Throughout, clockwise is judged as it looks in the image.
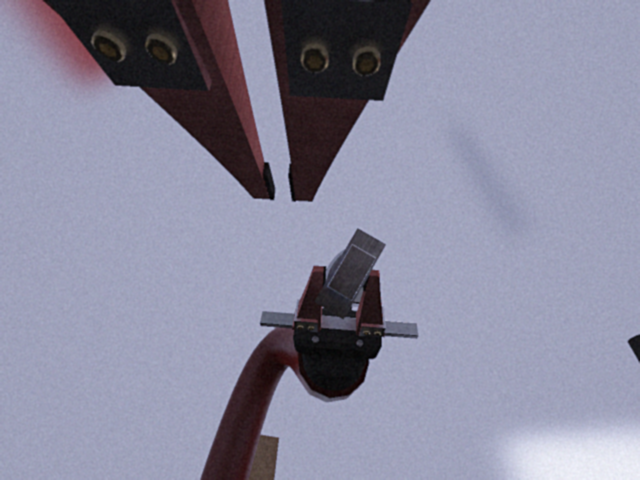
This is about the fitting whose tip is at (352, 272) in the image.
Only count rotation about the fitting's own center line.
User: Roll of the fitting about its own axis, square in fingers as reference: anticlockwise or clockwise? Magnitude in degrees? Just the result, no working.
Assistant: Clockwise, 27 degrees
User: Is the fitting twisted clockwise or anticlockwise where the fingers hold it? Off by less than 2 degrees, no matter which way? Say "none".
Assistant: Clockwise
